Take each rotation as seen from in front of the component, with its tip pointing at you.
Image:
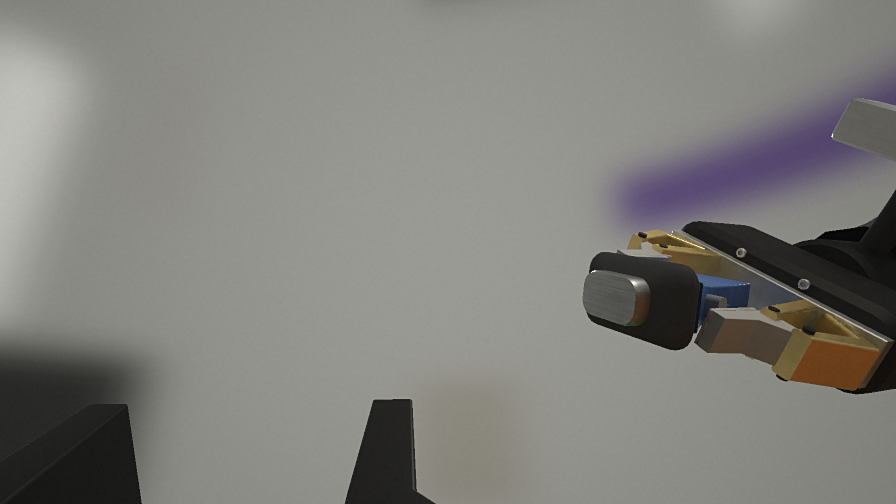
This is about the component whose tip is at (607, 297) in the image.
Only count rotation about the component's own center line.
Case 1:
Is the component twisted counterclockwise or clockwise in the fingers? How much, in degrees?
Counterclockwise, 19 deg
